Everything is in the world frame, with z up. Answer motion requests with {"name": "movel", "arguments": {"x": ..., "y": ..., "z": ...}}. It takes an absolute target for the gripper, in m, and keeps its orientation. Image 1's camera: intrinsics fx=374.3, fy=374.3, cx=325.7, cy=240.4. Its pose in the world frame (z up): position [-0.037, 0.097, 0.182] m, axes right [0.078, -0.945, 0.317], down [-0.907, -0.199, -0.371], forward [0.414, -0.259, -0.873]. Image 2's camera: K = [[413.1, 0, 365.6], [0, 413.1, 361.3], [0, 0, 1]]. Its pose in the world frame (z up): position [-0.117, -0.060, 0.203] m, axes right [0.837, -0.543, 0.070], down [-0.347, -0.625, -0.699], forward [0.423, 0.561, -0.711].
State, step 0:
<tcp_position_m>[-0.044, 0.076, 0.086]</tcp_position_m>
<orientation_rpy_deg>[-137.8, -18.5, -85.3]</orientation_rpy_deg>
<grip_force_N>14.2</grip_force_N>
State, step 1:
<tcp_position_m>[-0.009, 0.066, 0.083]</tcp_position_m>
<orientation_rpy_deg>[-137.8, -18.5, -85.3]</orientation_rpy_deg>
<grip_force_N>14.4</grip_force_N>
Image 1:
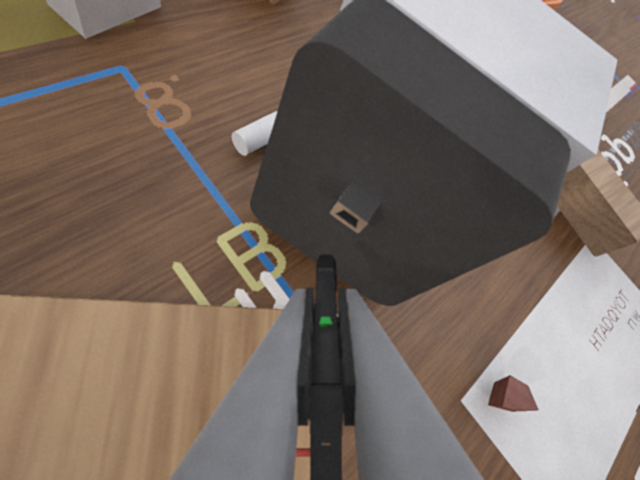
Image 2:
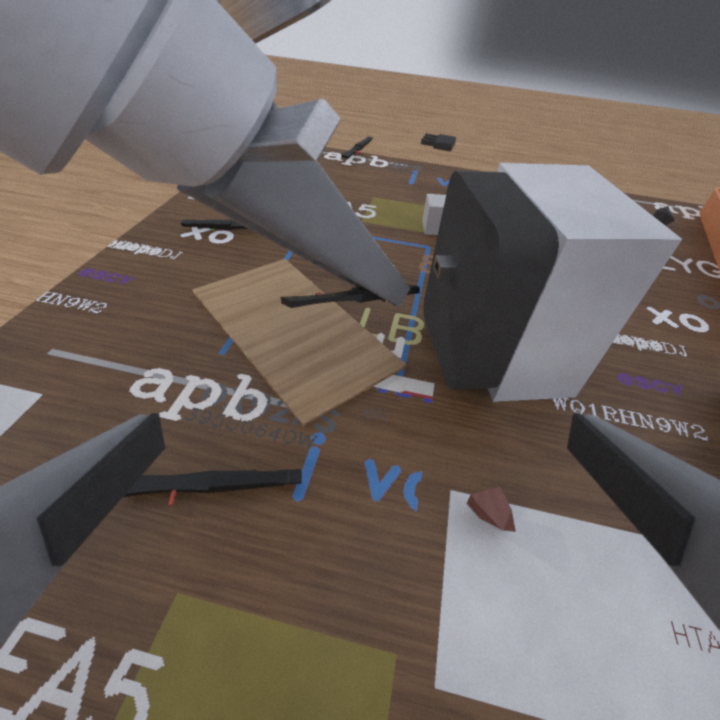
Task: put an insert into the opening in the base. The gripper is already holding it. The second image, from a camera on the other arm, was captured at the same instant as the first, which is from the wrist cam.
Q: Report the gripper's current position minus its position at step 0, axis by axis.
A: [0.035, -0.010, -0.003]
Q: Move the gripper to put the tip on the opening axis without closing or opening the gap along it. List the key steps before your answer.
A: Now at [-0.009, 0.066, 0.083]
Move by [0.001, 0.002, 0.011]
x: -0.009 + 0.001 = -0.008
y: 0.066 + 0.002 = 0.068
z: 0.083 + 0.011 = 0.094
So: {"name": "movel", "arguments": {"x": -0.008, "y": 0.068, "z": 0.094}}
